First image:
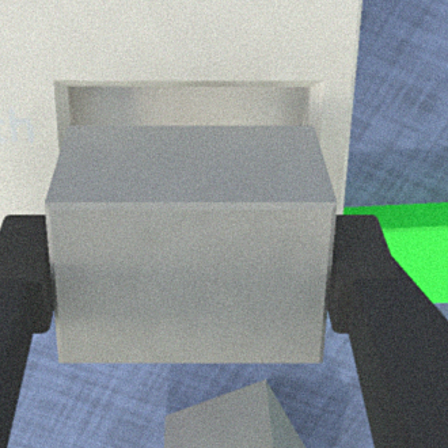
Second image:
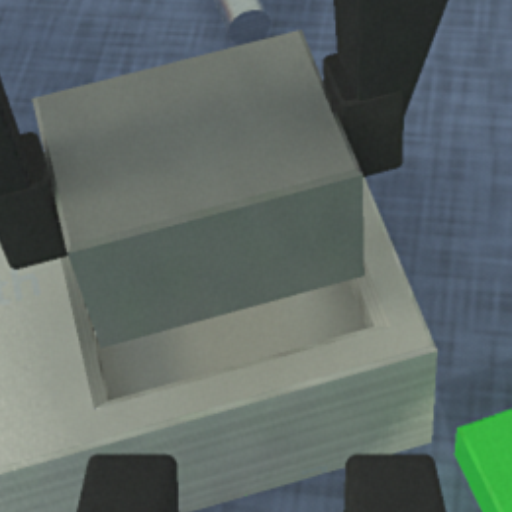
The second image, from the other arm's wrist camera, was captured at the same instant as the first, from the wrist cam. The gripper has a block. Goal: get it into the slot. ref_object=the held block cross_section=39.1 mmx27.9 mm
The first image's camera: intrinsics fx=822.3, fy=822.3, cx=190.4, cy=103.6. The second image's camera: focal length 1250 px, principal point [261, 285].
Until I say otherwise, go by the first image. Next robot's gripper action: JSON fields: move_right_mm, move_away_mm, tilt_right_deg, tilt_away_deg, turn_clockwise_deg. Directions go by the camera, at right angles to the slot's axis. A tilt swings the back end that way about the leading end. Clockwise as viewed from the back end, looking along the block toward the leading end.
{"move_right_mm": -0.3, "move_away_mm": -0.1, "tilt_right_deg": 0, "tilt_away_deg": 0, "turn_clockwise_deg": 0}
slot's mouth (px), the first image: [189, 169]
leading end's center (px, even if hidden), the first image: [190, 198]
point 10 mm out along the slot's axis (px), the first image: [188, 199]
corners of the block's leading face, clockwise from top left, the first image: [73, 127], [308, 127], [299, 263], [82, 263]
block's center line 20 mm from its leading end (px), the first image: [190, 271]
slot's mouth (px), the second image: [215, 276]
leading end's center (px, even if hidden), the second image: [210, 239]
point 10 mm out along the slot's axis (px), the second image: [208, 238]
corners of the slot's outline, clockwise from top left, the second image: [68, 236], [315, 170], [374, 319], [104, 394]
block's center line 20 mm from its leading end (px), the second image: [194, 152]
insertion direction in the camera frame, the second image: [0.08, 0.56, 0.82]
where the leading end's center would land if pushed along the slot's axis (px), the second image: [218, 276]
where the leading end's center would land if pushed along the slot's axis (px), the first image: [191, 170]
